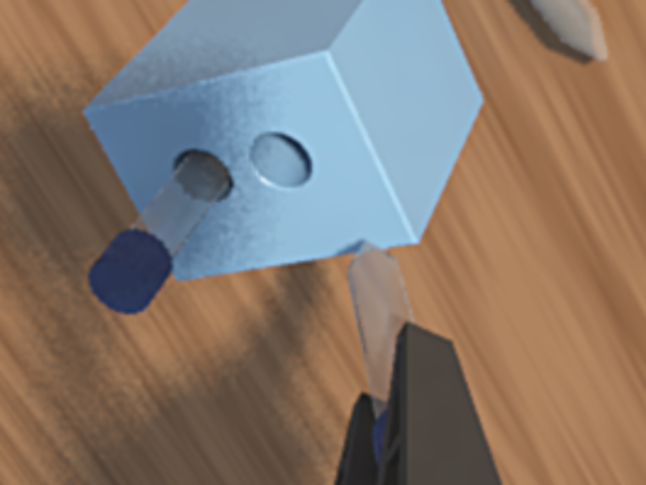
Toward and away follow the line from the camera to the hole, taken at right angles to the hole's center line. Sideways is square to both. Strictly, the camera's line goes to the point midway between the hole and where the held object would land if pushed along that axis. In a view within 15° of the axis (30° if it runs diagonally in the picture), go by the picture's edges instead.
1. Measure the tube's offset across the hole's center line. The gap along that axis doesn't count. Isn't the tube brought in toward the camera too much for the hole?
No

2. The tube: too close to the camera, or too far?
Too far

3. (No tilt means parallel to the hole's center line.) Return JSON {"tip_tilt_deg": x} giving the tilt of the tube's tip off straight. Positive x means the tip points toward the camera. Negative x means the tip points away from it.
{"tip_tilt_deg": -19}

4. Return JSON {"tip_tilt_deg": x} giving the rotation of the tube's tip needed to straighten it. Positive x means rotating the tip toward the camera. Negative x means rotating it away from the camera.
{"tip_tilt_deg": 19}

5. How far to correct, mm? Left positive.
22 mm

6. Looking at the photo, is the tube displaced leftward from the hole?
No

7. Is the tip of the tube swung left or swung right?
It's swung left.

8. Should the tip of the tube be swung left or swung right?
It should be swung right.
